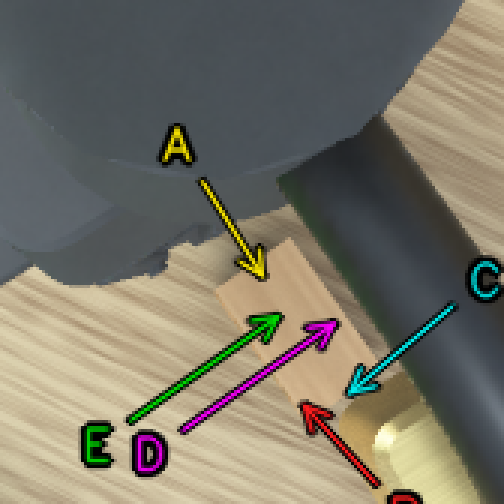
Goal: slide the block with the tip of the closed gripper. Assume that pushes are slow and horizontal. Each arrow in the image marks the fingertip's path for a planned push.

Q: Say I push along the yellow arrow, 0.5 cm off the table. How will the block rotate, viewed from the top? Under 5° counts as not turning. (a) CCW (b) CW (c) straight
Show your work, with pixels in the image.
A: The push goes from (202, 181) to (262, 275).
In the image, it goes mostly down.
The center of mass is at (296, 330).
The push's line passes through the center of mass.
Pushing down, through the center of mass, slides it with almost no turn.
Answer: c
